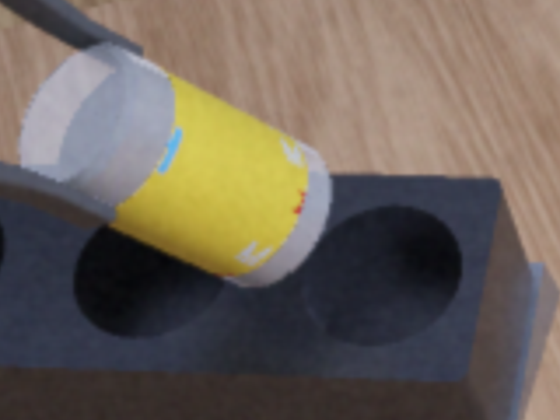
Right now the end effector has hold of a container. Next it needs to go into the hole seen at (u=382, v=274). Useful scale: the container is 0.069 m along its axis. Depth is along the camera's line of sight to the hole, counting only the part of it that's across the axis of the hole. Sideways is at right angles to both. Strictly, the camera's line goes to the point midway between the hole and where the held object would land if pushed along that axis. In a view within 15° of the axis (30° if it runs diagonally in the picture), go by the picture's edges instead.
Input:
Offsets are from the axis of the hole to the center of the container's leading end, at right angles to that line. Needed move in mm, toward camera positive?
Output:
16 mm

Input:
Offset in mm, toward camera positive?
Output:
-16 mm

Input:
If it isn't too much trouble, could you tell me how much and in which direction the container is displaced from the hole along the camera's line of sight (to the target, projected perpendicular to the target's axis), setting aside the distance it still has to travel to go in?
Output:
16 mm away from the camera

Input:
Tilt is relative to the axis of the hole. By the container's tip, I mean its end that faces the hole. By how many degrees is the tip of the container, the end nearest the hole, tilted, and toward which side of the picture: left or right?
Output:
27.6° to the right

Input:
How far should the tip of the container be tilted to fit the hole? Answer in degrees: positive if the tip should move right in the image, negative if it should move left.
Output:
-27.6°

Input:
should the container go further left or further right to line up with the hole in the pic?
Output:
further right

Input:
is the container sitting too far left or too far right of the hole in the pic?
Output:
too far left

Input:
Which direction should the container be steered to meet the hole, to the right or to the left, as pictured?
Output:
It should be steered to the right.
